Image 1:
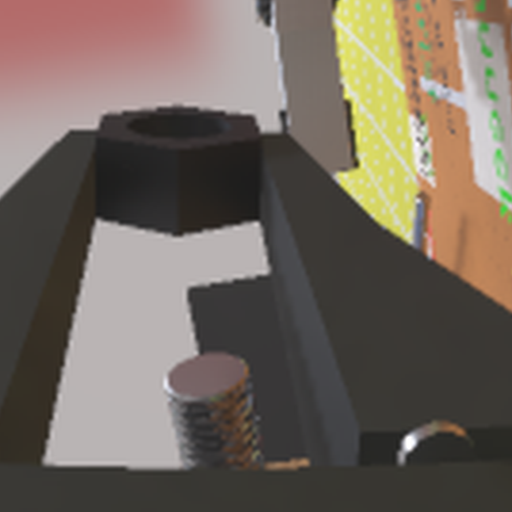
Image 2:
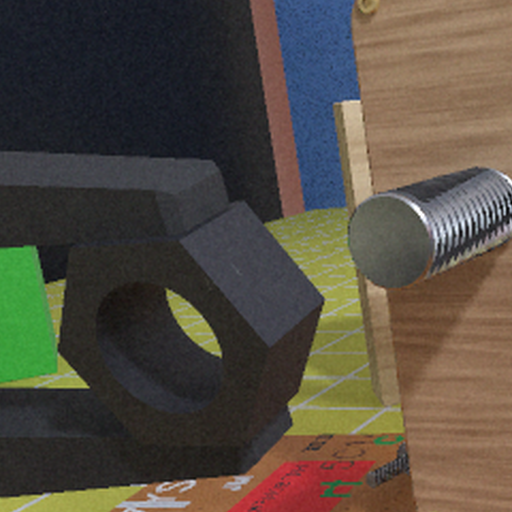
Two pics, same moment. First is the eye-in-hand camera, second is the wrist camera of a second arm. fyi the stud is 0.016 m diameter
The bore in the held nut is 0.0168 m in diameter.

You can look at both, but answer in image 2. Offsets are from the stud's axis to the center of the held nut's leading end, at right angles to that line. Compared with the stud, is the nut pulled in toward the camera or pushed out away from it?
Pushed out
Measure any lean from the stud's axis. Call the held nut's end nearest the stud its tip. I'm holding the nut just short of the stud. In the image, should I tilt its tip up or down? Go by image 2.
Down
